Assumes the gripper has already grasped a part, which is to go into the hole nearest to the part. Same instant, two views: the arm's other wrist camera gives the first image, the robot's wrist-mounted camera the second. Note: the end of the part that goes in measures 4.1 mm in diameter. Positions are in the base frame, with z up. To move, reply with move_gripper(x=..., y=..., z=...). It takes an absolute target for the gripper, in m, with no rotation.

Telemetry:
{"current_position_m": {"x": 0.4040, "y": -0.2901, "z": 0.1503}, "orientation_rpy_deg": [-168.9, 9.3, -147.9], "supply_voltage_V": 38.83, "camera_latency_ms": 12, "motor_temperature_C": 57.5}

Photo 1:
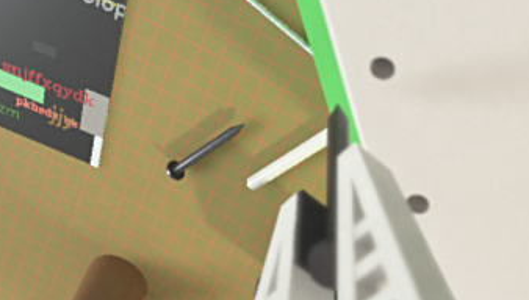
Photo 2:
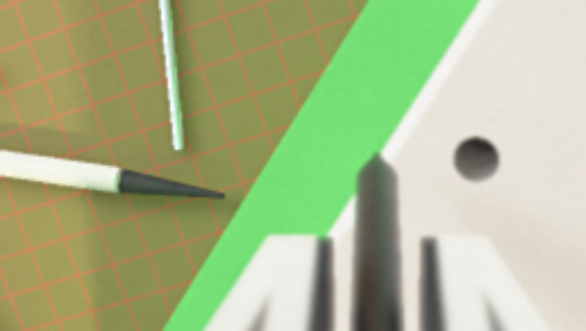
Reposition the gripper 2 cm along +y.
move_gripper(x=0.4040, y=-0.2701, z=0.1503)
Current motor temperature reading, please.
57.5 C
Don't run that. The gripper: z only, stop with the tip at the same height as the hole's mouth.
move_gripper(x=0.4040, y=-0.2901, z=0.1460)
